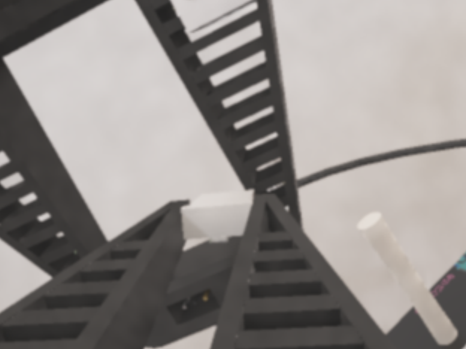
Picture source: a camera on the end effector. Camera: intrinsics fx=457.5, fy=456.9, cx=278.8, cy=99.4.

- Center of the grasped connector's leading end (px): (228, 203)
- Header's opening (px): (193, 307)
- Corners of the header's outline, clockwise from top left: (165, 306), (209, 288), (221, 307), (177, 325)
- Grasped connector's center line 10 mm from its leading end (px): (221, 214)
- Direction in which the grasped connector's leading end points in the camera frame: [0.04, 0.01, 1.00]
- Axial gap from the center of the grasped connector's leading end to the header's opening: 2 mm
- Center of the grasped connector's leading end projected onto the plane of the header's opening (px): (229, 200)
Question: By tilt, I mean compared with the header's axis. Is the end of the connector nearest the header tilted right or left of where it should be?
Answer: right
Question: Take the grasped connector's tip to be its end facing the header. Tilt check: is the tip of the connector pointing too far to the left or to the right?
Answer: right
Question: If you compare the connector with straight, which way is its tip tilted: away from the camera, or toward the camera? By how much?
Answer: Away from the camera, 13 degrees
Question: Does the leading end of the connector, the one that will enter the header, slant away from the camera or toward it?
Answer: away
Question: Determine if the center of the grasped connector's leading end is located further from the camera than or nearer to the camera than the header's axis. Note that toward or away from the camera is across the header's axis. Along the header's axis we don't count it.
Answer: Nearer
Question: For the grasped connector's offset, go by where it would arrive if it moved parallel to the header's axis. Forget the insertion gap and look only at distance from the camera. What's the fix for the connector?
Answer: Move it away from the camera.
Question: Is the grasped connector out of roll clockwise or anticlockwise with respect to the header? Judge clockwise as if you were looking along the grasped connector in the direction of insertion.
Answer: Clockwise
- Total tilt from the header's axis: 14 deg
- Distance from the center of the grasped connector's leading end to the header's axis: 30 mm
